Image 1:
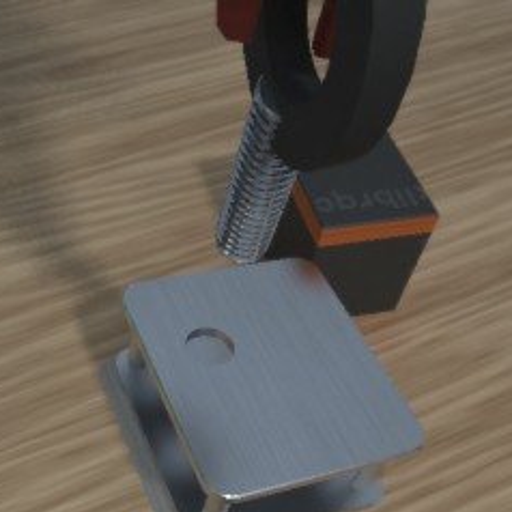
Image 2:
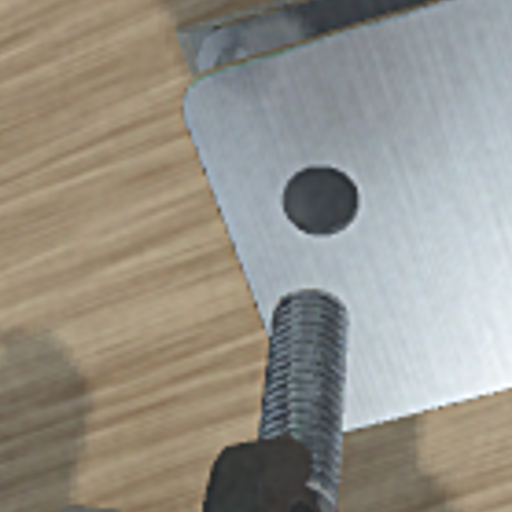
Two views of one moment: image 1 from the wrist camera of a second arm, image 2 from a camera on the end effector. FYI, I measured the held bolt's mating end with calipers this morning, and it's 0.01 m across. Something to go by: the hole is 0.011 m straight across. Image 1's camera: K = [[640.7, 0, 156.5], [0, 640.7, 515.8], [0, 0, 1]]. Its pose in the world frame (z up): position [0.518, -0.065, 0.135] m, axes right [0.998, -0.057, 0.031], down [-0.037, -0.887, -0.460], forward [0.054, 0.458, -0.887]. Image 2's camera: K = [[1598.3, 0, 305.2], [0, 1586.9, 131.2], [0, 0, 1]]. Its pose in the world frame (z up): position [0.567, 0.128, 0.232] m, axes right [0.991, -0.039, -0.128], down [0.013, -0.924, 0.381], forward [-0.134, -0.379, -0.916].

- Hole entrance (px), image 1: (210, 346)
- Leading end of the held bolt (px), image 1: (240, 240)
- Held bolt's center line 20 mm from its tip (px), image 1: (270, 154)
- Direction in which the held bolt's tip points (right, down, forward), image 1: [-0.09, 0.21, 0.97]
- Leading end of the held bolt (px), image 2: (311, 315)
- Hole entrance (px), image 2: (320, 201)
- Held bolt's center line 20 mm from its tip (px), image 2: (300, 435)
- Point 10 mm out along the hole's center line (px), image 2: (318, 230)
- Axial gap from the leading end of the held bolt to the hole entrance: 2.95 cm
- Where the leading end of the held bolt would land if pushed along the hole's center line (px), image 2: (319, 220)
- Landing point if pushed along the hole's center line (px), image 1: (209, 356)

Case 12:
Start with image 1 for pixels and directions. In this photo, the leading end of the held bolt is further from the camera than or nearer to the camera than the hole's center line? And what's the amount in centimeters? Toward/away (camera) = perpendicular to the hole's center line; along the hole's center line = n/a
Nearer, 0.29 cm

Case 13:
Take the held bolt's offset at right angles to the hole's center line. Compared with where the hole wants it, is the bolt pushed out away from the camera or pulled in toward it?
Pulled in

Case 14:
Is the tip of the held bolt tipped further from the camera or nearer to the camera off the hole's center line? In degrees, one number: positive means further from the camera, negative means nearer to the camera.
16

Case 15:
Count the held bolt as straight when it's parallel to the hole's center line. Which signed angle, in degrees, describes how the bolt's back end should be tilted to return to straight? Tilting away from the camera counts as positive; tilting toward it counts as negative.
+16°

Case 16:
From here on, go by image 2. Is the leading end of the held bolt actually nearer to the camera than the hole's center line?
No
